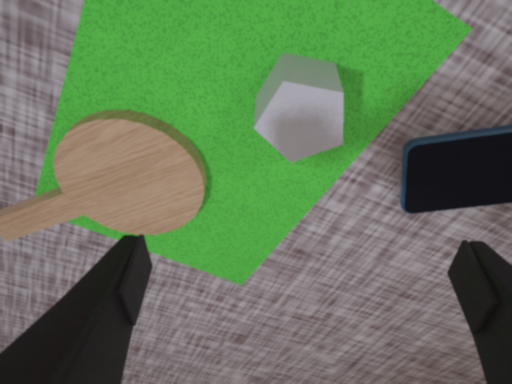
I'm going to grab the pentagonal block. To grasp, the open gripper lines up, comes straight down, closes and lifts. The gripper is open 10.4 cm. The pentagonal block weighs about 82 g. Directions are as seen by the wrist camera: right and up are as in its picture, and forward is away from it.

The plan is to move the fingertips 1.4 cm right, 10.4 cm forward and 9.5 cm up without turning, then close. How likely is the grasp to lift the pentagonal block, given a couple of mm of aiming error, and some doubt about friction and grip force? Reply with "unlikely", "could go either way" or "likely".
likely

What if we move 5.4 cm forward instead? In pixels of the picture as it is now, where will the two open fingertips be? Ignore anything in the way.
(178, 234) and (397, 238)

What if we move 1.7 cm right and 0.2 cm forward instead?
(200, 249) and (501, 255)

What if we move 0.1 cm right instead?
(150, 250) and (455, 256)

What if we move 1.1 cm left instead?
(115, 250) and (419, 256)

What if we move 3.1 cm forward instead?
(168, 239) and (416, 244)

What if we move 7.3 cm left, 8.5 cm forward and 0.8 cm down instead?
(59, 242) and (244, 246)

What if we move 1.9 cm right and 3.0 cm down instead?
(202, 337) and (509, 345)
